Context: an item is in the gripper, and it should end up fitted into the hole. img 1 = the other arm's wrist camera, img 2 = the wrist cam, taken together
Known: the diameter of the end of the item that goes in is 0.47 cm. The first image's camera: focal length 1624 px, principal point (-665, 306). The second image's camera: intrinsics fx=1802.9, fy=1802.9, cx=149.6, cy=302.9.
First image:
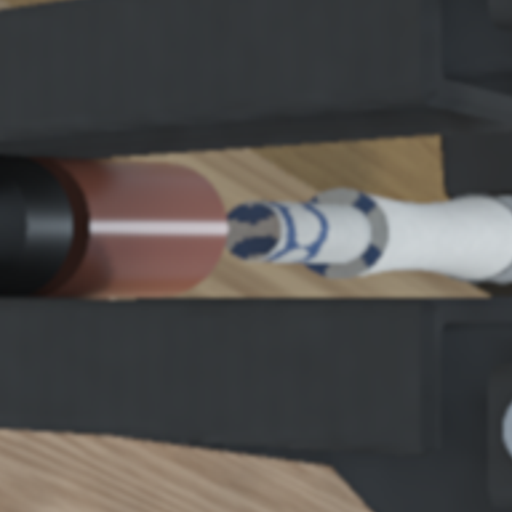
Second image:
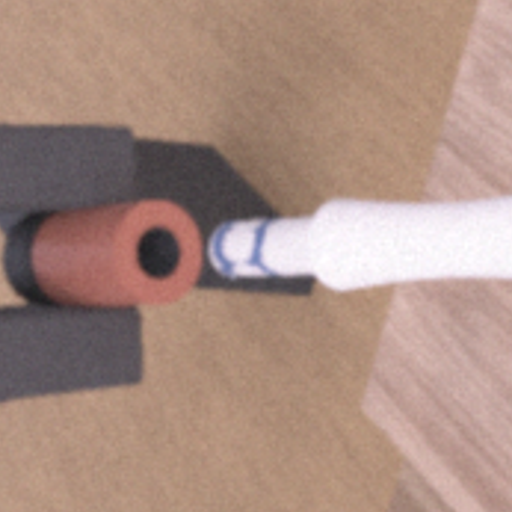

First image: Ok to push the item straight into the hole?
No. Swing the item's rear end 4 degrees toward the viewer, pivoting on its leading end. Then slide it straight in.
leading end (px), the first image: (251, 231)
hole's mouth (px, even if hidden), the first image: (161, 229)
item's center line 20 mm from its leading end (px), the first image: (370, 234)
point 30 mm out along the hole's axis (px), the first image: (378, 232)
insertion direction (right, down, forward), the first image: [-0.86, 0.02, -0.51]
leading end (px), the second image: (230, 249)
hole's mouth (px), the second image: (158, 252)
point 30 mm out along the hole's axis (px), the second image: (362, 241)
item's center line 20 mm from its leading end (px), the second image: (389, 242)
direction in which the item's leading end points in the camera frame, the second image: [-0.60, 0.00, 0.80]
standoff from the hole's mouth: 11.6 mm
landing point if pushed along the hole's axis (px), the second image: (158, 253)
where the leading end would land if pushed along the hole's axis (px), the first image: (160, 229)
